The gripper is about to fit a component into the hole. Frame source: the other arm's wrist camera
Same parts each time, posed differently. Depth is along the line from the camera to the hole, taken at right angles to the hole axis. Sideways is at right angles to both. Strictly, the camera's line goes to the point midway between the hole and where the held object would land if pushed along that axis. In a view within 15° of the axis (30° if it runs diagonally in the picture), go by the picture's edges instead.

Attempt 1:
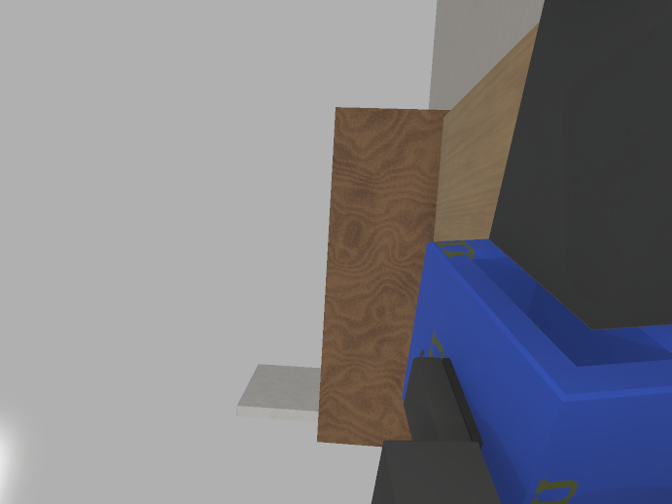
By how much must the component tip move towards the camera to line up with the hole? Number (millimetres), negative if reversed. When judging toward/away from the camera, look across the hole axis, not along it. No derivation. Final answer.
0.0
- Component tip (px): [566, 278]
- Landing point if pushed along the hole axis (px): [560, 293]
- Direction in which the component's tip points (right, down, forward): [0.00, 0.86, 0.51]

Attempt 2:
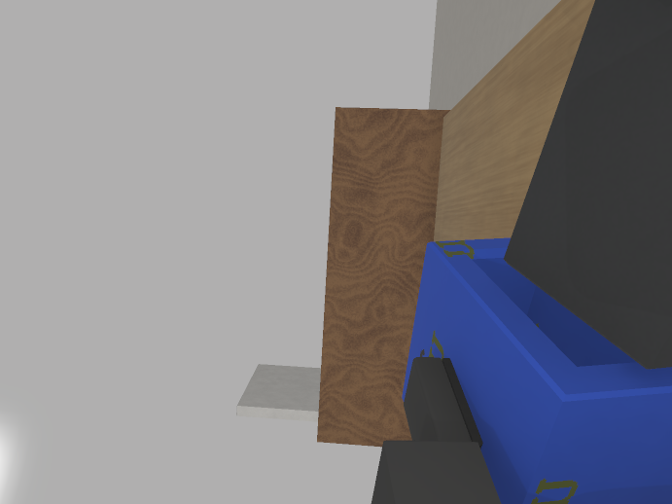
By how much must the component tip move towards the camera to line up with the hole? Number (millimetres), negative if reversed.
-6.0
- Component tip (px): [595, 306]
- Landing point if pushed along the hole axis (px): [590, 317]
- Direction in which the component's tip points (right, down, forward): [-0.09, 0.86, 0.51]

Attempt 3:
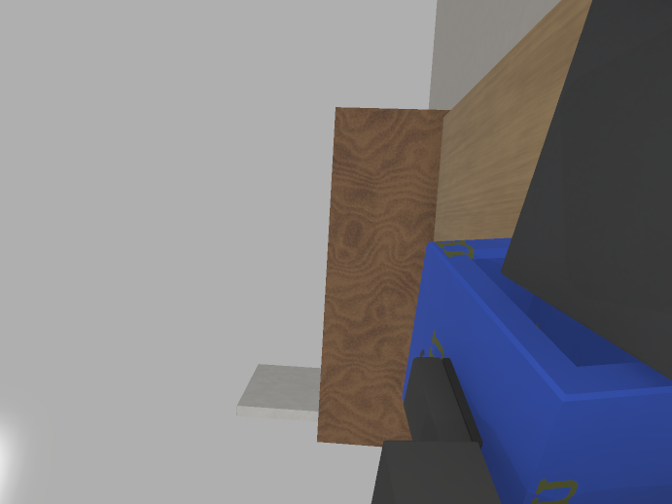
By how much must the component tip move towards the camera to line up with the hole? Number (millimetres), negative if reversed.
-7.3
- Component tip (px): [602, 316]
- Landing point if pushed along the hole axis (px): [598, 323]
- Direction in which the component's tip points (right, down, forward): [-0.08, 0.87, 0.49]
